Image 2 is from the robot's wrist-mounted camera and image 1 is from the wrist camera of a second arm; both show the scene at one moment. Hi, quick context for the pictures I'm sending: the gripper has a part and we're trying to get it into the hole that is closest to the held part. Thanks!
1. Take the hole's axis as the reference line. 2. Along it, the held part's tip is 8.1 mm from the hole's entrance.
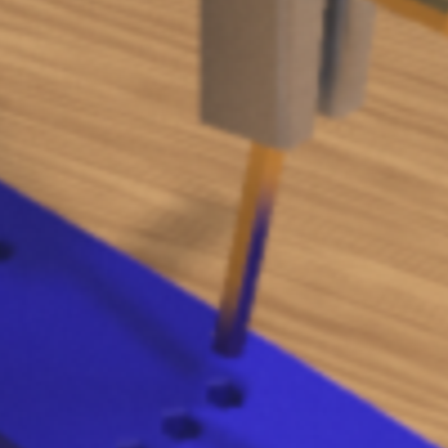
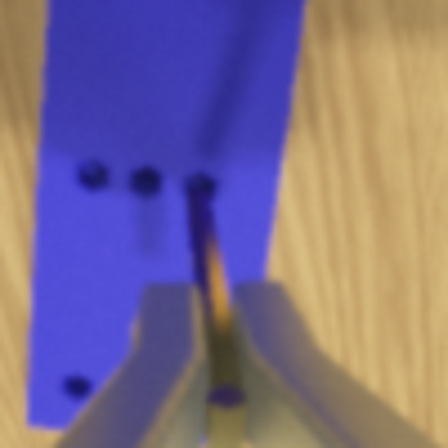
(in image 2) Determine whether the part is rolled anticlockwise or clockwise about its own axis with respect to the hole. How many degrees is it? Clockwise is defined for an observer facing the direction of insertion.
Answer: Can't tell exactly from this view: somewhere between 8° clockwise and 28° anticlockwise. I'd look again from closer, or from another side.

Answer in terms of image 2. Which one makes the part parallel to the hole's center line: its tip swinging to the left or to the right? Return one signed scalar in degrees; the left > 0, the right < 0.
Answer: -5

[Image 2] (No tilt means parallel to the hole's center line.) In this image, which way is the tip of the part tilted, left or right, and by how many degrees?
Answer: Left, 5 degrees

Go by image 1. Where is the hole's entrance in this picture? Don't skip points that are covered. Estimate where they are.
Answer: [225, 393]

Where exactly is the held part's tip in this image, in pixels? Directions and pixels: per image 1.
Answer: [227, 350]

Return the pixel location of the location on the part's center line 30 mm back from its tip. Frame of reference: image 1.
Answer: [262, 175]

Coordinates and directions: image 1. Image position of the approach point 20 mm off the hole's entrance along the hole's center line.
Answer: [240, 287]

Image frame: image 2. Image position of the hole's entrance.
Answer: [200, 188]

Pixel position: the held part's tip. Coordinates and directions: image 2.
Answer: [198, 202]

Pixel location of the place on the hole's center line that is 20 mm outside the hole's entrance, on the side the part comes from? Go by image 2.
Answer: [196, 234]

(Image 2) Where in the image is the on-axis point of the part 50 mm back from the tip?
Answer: [218, 354]

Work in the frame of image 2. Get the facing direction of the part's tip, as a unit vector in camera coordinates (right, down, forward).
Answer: [0.00, -0.39, 0.92]

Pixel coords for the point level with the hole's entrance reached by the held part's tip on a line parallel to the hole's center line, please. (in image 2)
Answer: [199, 185]

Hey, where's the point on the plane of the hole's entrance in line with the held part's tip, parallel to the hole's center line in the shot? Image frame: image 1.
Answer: [221, 391]
